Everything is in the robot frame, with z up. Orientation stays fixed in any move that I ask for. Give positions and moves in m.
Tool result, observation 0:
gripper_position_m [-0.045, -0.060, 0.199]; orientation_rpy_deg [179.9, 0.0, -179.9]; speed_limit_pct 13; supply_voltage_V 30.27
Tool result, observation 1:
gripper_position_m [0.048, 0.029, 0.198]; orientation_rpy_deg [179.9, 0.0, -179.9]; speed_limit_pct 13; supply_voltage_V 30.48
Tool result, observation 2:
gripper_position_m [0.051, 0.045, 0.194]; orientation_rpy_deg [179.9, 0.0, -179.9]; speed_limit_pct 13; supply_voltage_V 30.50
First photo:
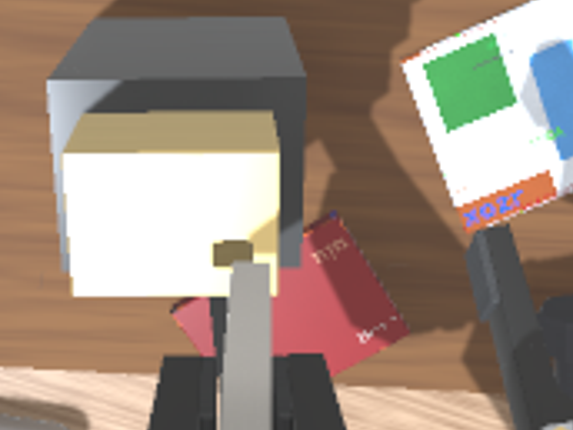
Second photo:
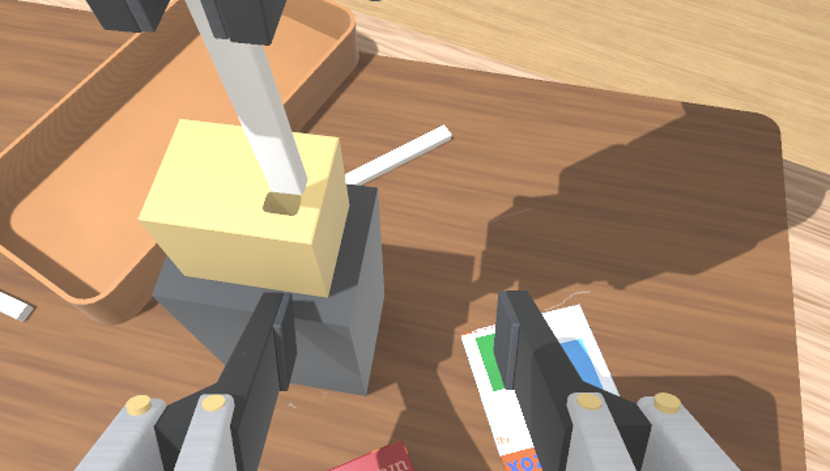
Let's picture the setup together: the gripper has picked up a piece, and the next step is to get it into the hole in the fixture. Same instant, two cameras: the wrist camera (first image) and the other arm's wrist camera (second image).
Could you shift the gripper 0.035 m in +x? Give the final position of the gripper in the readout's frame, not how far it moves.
[0.086, 0.045, 0.194]
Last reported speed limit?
13%
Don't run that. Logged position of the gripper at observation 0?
[-0.045, -0.060, 0.199]
